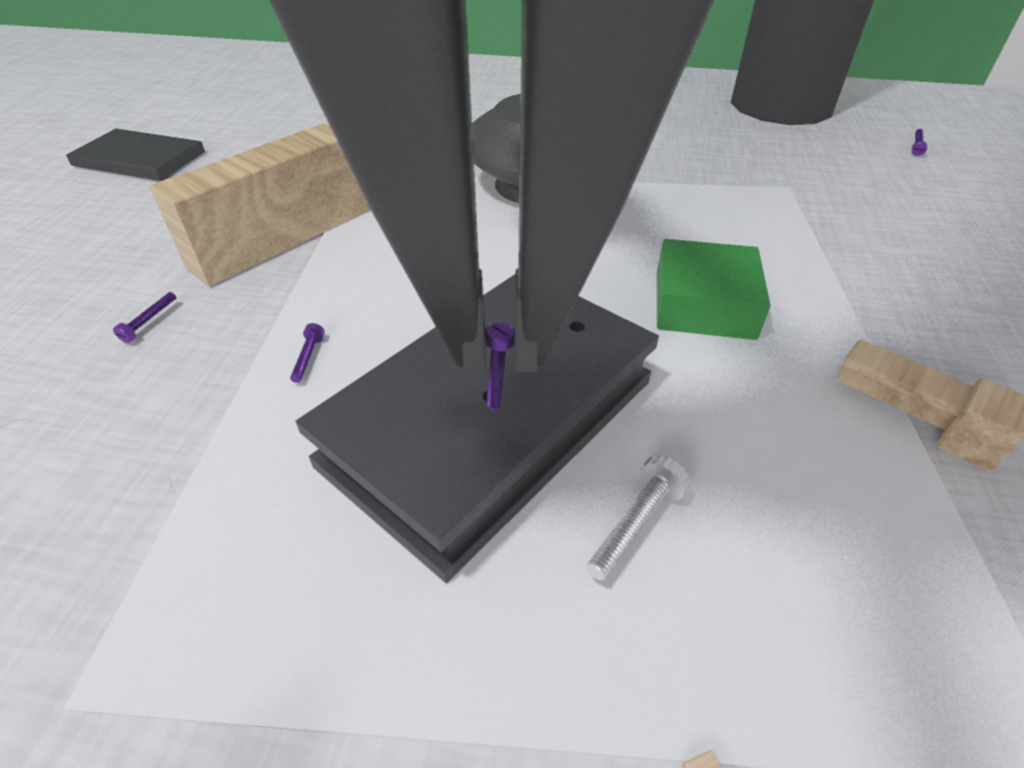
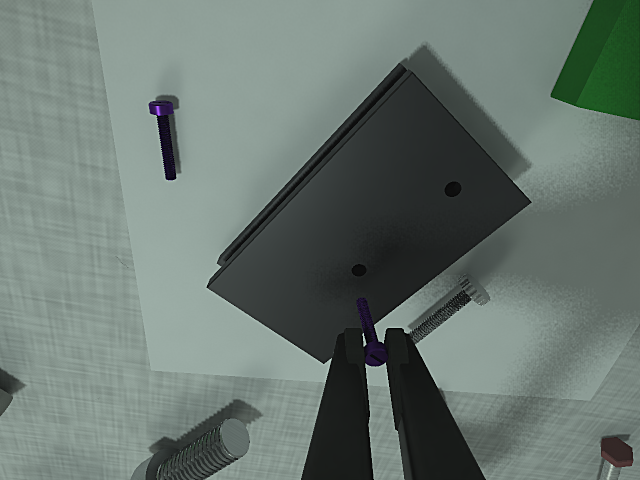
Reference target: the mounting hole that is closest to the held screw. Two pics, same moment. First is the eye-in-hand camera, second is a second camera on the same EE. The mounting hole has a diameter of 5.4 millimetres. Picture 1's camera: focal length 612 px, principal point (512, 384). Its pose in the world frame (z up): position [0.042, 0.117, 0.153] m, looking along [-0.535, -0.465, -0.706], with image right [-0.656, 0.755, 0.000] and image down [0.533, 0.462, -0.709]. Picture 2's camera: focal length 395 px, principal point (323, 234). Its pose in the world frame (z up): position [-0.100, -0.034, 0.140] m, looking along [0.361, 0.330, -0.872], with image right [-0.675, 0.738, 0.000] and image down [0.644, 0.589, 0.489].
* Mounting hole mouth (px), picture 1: (491, 395)
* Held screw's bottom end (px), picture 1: (493, 405)
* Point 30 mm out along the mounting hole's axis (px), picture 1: (488, 316)
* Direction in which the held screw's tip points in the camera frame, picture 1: [-0.08, 0.71, 0.70]
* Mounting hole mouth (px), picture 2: (359, 270)
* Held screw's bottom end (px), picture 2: (361, 301)
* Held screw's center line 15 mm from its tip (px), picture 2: (369, 330)
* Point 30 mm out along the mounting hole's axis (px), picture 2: (367, 328)
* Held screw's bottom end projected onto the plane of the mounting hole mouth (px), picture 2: (360, 291)
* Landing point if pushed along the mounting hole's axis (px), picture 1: (494, 419)
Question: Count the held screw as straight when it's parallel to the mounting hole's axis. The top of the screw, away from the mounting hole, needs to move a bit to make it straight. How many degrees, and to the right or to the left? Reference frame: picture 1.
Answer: 5° to the left
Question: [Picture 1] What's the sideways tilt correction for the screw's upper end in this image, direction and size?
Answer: Left, 5°
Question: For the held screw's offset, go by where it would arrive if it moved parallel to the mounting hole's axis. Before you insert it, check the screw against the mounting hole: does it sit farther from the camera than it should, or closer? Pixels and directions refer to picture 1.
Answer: Closer
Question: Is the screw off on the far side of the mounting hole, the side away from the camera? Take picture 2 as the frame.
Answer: Yes
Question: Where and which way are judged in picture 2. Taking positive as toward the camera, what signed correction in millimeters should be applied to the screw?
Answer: +9.3 mm
